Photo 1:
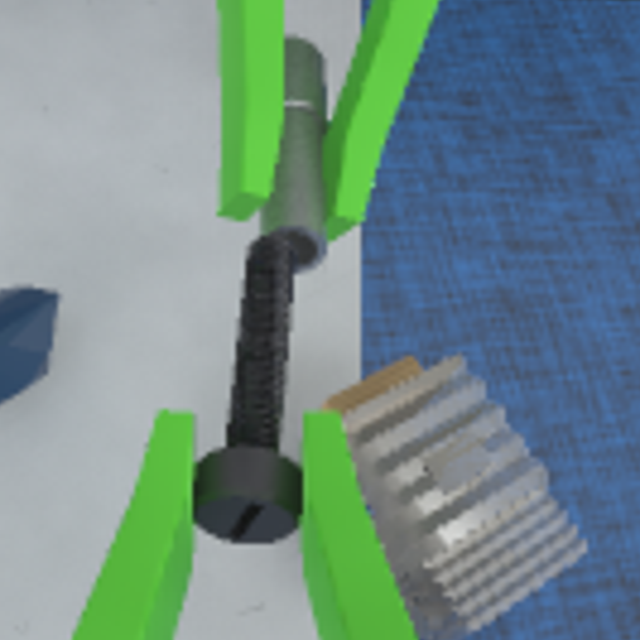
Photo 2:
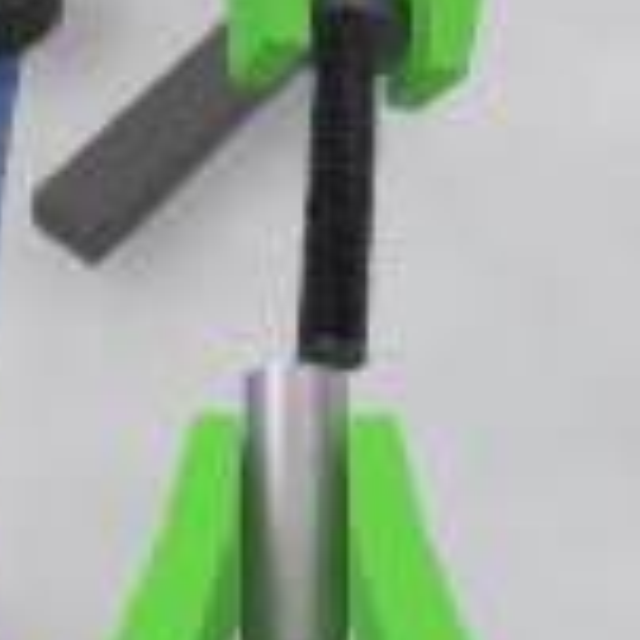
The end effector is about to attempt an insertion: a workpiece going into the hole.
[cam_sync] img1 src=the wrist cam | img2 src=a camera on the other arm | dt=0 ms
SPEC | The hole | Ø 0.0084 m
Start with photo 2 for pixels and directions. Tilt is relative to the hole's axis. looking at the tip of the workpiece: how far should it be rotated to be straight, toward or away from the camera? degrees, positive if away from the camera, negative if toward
+4°
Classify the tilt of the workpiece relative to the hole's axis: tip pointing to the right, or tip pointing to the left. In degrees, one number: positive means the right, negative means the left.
-3
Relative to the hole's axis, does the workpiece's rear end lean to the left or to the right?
Right
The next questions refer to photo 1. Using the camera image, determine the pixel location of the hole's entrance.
[292, 250]
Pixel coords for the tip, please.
[272, 250]
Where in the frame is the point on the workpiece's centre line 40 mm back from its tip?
[250, 463]
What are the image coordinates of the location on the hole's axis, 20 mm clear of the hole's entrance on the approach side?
[294, 343]
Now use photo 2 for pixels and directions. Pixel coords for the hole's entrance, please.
[295, 380]
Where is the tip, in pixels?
[330, 361]
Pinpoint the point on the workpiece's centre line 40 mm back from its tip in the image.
[347, 57]
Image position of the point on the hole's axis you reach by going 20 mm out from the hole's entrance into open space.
[295, 213]
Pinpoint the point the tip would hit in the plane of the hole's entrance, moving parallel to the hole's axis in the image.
[330, 378]
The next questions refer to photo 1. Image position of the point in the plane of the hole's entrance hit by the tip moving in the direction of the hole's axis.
[272, 241]
